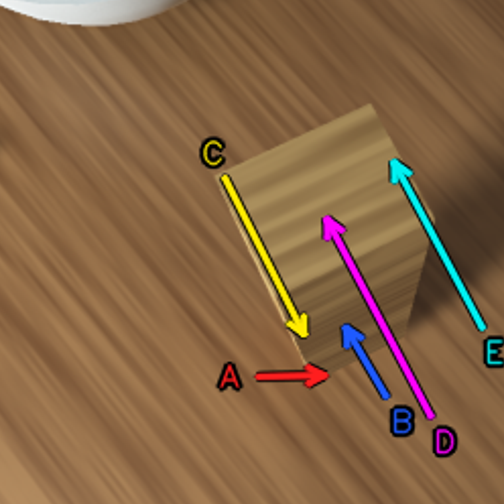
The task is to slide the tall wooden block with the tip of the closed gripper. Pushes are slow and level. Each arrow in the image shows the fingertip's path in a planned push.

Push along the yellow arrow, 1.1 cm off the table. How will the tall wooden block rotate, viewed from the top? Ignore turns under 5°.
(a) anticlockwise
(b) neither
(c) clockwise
a
